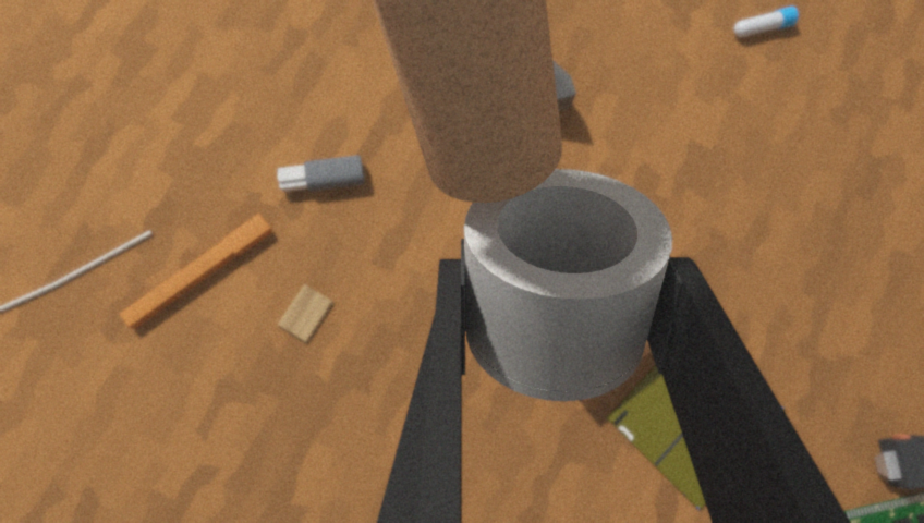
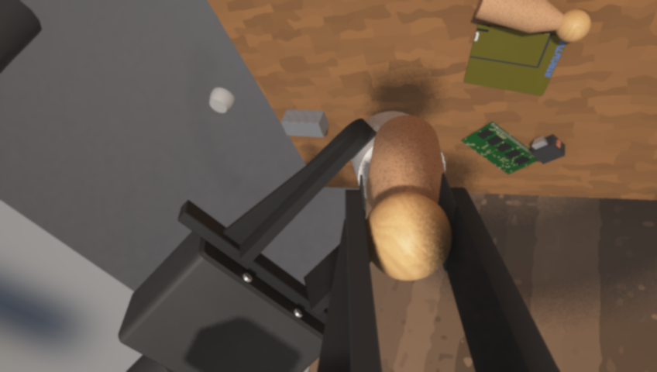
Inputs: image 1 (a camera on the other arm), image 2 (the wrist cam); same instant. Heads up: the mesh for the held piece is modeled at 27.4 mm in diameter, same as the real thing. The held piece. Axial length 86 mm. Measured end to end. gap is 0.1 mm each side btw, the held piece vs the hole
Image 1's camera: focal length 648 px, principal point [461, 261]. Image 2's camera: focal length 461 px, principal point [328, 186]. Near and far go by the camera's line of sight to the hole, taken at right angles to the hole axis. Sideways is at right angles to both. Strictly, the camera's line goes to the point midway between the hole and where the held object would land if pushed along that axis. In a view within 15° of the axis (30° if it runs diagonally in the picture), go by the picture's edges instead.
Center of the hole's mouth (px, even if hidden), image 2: [402, 174]
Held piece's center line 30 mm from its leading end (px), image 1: [464, 20]
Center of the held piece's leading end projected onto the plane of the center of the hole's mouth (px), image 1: [493, 193]
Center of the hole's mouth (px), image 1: [566, 226]
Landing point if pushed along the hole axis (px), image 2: [400, 137]
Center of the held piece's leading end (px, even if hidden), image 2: [405, 146]
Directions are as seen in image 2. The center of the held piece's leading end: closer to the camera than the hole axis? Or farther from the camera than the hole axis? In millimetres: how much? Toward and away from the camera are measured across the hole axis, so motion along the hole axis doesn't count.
Closer, 16.4 mm
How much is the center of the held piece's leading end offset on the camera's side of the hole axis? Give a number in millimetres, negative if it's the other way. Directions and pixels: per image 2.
16.4
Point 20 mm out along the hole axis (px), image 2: [412, 194]
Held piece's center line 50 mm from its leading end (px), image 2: [406, 198]
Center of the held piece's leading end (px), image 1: [494, 155]
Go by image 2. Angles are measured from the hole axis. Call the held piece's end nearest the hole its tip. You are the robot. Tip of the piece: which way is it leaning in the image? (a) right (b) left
a
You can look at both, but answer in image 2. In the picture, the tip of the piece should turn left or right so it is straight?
left
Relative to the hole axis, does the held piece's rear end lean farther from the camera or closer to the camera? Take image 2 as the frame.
Closer
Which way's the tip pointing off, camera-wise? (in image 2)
Away from the camera.
